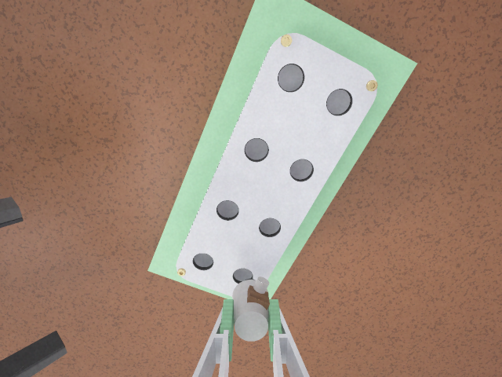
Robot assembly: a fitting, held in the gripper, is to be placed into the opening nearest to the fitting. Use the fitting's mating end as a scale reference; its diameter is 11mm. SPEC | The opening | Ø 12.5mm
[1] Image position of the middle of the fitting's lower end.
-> [250, 286]

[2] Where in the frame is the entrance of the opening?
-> [242, 276]

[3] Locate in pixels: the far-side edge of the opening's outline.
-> [242, 284]

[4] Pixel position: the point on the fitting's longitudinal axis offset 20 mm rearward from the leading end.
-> [250, 305]

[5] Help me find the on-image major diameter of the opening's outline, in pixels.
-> 19

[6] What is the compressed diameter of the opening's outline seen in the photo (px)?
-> 16

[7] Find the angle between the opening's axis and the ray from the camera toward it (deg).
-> 39

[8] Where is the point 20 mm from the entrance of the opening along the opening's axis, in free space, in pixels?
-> [241, 299]

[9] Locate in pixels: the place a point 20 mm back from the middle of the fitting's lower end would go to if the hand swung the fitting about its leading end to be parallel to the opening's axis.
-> [250, 311]

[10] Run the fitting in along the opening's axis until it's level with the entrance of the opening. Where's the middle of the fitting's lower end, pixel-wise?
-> [250, 275]

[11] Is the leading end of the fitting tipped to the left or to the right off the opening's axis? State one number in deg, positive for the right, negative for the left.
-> -1

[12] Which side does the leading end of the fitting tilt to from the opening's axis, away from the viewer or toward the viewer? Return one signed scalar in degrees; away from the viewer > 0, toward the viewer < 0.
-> 11
